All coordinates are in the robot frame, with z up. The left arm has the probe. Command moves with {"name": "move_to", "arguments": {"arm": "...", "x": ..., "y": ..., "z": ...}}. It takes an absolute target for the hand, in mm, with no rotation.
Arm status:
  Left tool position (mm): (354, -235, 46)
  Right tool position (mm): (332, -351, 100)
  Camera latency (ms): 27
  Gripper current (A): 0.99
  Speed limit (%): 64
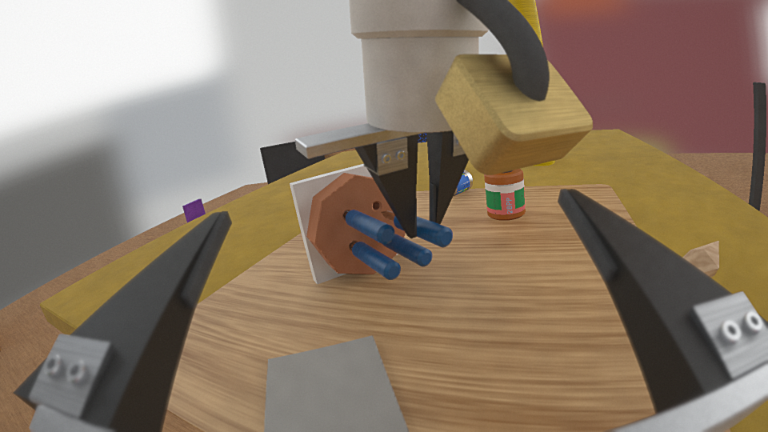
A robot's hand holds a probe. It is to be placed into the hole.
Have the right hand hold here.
{"name": "move_to", "arguments": {"arm": "right", "x": 332, "y": -351, "z": 100}}
